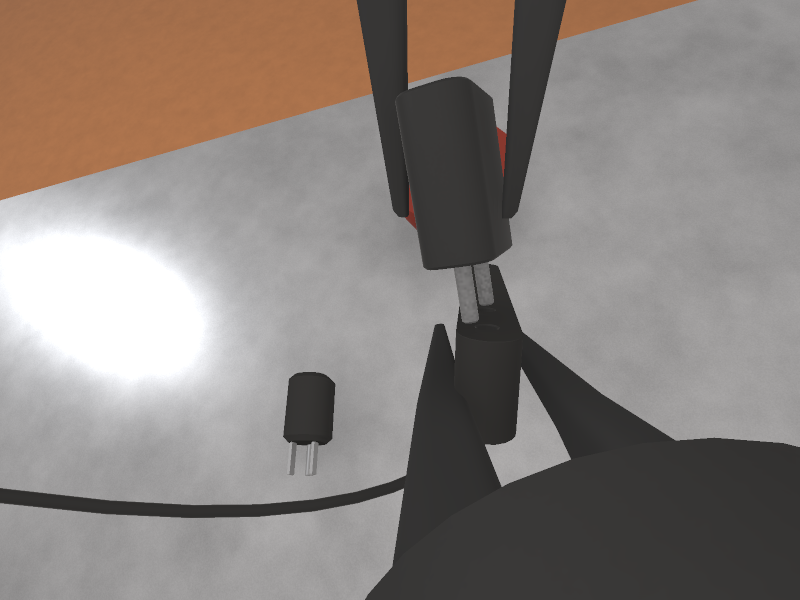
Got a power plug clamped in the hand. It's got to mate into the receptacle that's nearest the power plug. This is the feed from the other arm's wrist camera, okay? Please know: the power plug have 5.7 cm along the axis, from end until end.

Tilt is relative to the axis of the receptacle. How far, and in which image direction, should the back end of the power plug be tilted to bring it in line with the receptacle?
11° to the right

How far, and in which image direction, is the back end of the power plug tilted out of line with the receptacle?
11° to the left

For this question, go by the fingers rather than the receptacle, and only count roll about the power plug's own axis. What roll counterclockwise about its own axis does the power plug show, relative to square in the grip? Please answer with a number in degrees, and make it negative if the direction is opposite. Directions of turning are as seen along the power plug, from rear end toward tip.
-14

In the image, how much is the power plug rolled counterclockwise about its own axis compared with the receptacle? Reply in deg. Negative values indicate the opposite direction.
-14

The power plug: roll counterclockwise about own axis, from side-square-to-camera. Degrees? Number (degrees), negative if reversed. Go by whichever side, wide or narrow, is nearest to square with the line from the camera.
-15

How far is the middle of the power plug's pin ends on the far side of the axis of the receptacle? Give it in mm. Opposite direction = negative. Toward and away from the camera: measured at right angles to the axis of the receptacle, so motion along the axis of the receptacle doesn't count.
0
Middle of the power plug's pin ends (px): (479,312)
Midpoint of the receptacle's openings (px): (486,317)
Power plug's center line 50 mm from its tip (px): (451,125)
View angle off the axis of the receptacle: 75°
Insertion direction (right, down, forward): [-0.01, 0.98, 0.22]
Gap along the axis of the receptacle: 1 mm
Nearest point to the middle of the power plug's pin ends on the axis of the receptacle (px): (486,313)
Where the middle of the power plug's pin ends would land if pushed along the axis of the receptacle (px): (479,317)
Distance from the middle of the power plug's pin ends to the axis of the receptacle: 2 mm
